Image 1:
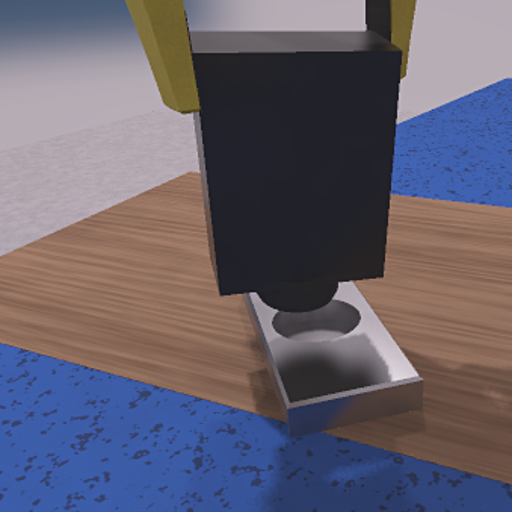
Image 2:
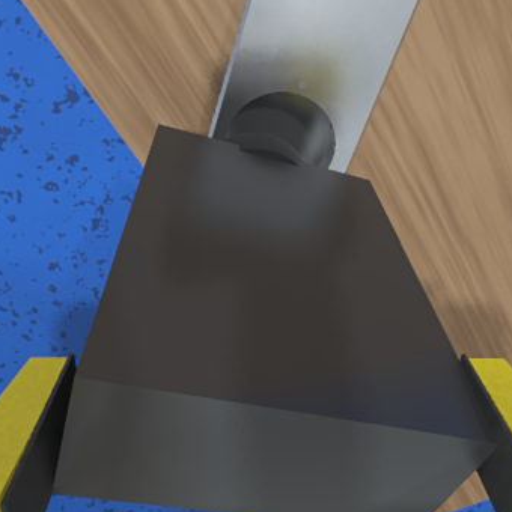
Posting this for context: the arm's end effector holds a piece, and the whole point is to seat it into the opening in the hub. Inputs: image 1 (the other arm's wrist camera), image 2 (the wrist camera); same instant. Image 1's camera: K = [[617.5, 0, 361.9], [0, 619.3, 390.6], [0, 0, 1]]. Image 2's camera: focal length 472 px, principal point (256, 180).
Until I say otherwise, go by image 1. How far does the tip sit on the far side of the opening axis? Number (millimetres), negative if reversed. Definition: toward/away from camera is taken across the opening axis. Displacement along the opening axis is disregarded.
-7.2
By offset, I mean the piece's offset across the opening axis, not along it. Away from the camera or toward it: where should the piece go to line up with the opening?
Away from it
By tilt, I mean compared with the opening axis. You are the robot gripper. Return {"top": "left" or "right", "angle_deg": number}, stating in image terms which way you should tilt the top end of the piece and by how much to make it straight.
{"top": "left", "angle_deg": 4}
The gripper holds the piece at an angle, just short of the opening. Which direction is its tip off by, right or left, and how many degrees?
Left, 4 degrees
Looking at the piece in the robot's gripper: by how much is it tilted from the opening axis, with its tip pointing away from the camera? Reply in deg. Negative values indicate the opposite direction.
5
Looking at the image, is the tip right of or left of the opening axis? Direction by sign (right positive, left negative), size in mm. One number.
-6.4
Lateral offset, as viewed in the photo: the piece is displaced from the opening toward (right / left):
Left
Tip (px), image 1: (296, 292)
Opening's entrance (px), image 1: (316, 318)
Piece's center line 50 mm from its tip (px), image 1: (293, 151)
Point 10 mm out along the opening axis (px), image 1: (314, 295)
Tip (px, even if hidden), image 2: (252, 176)
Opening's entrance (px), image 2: (280, 146)
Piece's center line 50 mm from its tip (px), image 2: (261, 306)
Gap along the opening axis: 15.4 mm
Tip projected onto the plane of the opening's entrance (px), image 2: (251, 156)
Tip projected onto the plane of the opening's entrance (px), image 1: (300, 329)
